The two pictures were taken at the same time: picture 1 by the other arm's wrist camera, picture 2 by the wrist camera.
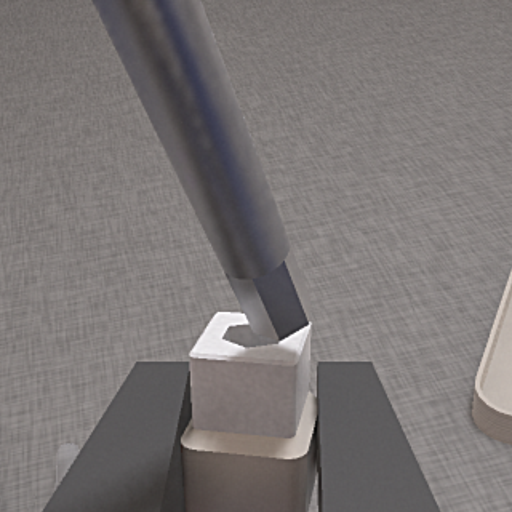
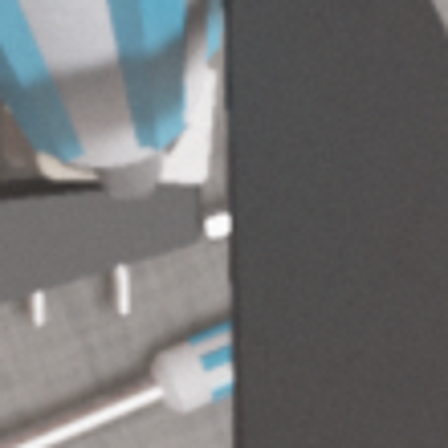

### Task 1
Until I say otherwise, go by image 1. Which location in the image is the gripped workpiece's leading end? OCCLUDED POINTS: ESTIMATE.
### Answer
(283, 318)
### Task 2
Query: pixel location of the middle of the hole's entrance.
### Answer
(253, 334)
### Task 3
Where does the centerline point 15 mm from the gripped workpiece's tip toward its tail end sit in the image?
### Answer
(238, 213)
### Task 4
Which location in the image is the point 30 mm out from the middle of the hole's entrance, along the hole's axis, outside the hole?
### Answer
(251, 48)
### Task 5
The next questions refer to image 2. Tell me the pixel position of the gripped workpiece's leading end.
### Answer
(130, 168)
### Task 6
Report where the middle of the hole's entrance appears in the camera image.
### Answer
(157, 123)
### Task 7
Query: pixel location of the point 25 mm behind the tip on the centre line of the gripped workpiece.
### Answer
(122, 138)
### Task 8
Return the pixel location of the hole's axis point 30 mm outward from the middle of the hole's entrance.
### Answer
(304, 163)
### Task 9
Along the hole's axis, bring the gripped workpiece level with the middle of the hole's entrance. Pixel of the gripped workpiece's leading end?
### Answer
(112, 163)
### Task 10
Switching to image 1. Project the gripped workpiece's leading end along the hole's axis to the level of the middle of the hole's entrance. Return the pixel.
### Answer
(282, 354)
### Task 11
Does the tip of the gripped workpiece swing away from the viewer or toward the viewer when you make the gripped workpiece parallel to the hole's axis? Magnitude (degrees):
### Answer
26 degrees toward
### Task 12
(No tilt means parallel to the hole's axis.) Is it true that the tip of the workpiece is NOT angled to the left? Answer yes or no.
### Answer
yes
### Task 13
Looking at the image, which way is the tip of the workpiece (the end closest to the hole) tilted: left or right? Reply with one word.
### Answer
right
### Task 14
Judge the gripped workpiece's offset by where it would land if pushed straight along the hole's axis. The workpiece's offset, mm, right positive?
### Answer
3.3 mm
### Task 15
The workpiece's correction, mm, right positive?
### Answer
-3.3 mm
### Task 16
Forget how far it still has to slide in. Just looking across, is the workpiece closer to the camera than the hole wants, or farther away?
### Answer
closer
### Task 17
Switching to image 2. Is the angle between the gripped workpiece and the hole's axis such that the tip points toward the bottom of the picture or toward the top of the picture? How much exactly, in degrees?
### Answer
6 degrees down
